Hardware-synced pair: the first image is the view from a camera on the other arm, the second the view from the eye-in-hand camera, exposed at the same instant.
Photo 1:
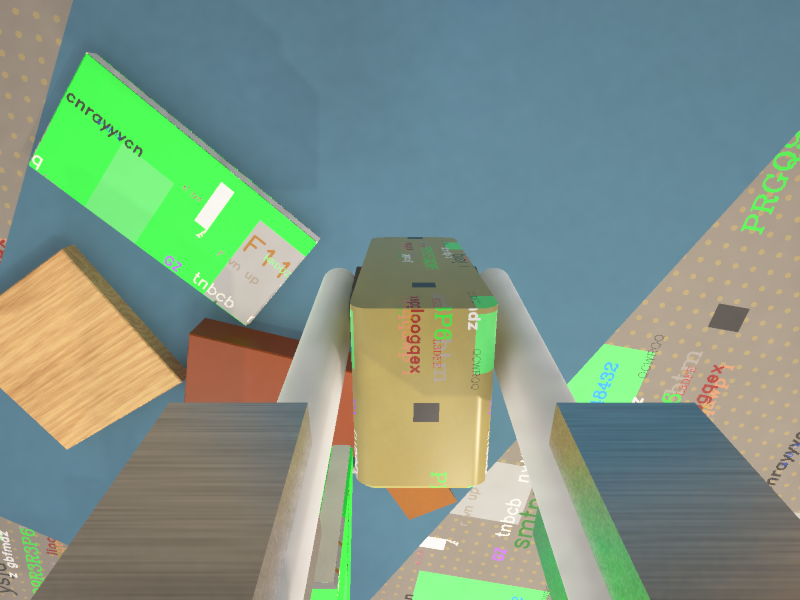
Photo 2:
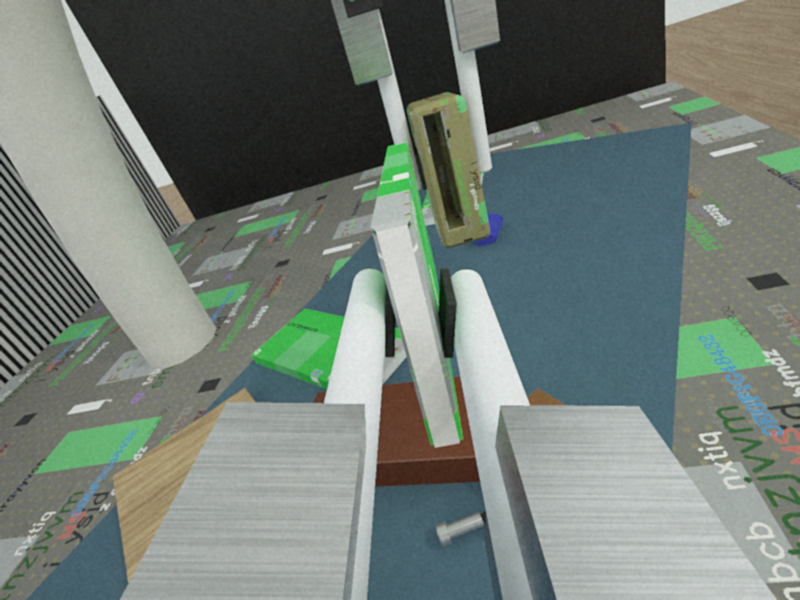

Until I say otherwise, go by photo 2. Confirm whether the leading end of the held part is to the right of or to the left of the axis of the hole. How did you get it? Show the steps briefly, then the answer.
Tip at (412, 209), hole at (445, 174)
Gap along the axis ≈ 34.8 mm
Pushed straight in, it lands at (408, 192)
Its miss has a component of 36.5 px to the left
Scale that way ≈ 1.88 px/mm
Offset = 36.5 / 1.88 = 19.4 mm
=> left

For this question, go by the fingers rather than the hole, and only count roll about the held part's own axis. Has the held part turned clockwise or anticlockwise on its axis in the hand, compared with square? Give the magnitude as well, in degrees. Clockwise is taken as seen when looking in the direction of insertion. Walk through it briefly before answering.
Across its tip, its midline runs from (405, 211) to (419, 208)
Square in the fingers, that would run from (405, 209) to (419, 209)
So it's rolled about 14° anticlockwise
=> 14° anticlockwise

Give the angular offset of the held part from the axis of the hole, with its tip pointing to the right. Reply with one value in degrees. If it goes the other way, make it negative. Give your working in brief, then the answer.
Tip at (412, 209)
50 mm back along its center line: (415, 244)
If it were straight, that would be at (421, 245)
The difference has a component of 6.8 px to the left
At about 2.7 px/mm, that's 6.8 / 2.7 = 2.5 mm
Its back end leans asin(2.5 / 50) = 3° that way, so its tip points to the right
=> 3

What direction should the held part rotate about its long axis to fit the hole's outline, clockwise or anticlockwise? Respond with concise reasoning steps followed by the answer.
Across its tip, its midline runs from (405, 211) to (419, 208)
Matched to the hole, that would run from (405, 211) to (419, 207)
So it's rolled about 2° clockwise
=> anticlockwise

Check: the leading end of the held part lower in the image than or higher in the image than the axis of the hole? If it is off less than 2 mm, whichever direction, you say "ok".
lower

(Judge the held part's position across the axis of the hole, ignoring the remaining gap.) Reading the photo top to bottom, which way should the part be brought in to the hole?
Toward the top

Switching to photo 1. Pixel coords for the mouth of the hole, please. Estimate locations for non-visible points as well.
(401, 407)

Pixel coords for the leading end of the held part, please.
(333, 501)

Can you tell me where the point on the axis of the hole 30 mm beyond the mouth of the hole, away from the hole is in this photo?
(401, 496)

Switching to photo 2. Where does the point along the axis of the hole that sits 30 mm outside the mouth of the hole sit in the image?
(453, 187)

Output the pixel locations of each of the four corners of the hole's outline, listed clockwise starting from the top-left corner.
(422, 117), (440, 112), (465, 225), (449, 230)

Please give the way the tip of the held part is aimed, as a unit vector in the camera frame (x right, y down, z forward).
[0.01, -0.43, 0.90]

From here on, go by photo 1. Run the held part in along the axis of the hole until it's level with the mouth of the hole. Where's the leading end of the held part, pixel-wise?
(327, 400)

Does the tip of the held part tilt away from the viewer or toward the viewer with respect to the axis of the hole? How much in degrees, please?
1° away
